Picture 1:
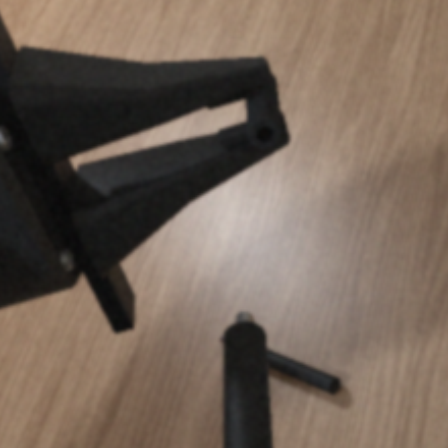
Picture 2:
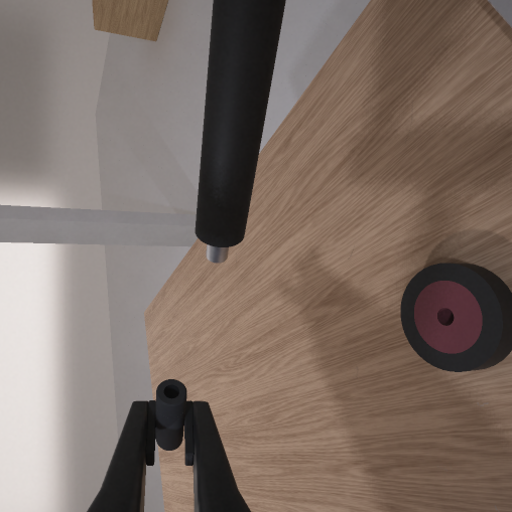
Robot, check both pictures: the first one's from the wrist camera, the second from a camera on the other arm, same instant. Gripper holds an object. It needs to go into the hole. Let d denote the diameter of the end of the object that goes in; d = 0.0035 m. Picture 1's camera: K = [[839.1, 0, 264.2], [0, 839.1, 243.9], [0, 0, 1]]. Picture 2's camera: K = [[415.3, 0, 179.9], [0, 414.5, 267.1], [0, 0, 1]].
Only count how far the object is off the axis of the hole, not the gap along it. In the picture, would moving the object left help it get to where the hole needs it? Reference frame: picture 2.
Yes
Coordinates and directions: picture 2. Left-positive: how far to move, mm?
7 mm
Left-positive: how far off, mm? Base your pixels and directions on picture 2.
-7 mm
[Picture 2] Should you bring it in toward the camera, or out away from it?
Out away from it
